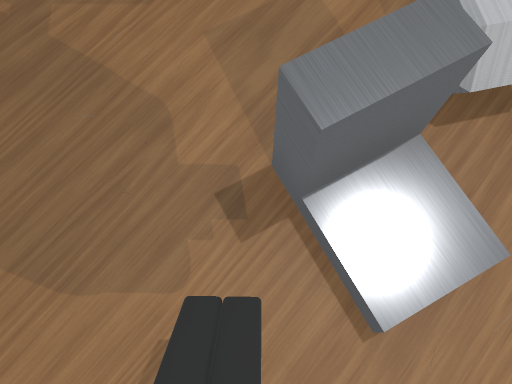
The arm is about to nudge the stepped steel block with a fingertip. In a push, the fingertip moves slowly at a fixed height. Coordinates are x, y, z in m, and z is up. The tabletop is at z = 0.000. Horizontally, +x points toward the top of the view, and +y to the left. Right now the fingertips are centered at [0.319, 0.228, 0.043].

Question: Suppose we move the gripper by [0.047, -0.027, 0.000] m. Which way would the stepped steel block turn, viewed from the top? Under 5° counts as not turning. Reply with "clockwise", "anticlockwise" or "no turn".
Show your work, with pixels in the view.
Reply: The push goes from [223, 313] to [315, 155].
In the view, it goes mostly up.
The center of mass is at [372, 159]. Projected to the push's height, it's at [387, 136].
The push's line passes left of the center of mass.
Pushing up, left of the center of mass, turns it clockwise.
Answer: clockwise

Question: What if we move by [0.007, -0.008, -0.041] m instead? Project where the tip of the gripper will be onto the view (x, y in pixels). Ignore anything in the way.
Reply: [253, 299]

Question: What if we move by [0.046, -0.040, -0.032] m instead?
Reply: [337, 191]

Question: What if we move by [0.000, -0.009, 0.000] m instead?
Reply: [254, 313]

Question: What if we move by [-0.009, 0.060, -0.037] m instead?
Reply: [58, 345]

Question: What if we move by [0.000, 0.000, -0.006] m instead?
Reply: [224, 314]

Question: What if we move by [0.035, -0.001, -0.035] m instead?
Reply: [236, 220]
